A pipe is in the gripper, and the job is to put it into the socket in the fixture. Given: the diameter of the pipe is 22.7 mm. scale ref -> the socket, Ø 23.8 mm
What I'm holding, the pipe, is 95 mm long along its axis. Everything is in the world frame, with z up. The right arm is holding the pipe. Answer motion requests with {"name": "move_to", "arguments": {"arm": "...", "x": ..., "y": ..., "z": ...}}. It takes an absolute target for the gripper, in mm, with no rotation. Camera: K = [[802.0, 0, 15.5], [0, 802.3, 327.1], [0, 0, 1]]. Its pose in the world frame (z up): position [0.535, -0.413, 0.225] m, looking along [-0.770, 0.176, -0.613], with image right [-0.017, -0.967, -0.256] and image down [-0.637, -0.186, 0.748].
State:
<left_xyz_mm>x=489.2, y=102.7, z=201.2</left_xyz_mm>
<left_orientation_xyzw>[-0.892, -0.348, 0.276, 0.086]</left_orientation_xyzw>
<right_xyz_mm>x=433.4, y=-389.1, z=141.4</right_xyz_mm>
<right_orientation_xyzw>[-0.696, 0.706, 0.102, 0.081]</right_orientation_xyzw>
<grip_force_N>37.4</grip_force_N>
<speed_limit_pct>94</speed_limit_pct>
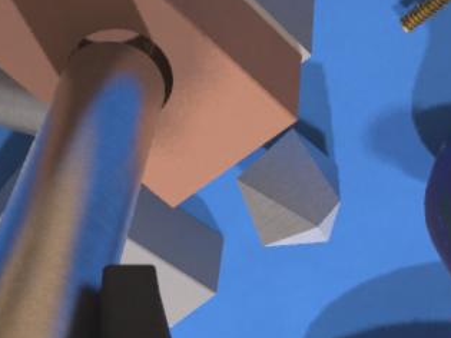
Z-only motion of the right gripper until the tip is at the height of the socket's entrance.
{"name": "move_to", "arguments": {"arm": "right", "x": 433.4, "y": -389.1, "z": 137.8}}
